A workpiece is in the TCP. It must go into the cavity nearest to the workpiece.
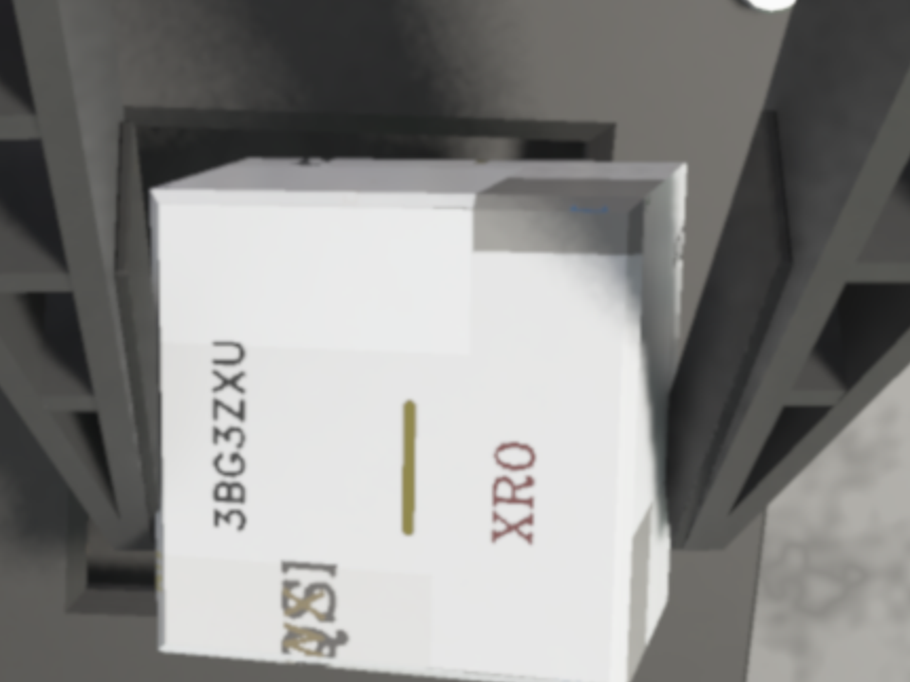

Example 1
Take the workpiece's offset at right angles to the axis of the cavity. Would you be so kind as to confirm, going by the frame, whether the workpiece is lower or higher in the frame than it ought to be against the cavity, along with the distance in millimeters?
Higher, 2.1 mm
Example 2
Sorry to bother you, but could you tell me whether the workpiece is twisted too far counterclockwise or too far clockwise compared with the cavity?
Counterclockwise
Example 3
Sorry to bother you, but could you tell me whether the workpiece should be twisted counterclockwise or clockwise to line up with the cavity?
Clockwise
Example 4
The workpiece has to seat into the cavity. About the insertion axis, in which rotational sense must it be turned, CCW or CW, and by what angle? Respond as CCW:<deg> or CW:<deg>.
CW:3
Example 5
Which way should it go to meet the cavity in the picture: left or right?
Left
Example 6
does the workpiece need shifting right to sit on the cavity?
no
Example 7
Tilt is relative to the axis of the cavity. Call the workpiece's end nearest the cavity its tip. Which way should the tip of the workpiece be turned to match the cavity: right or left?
Left
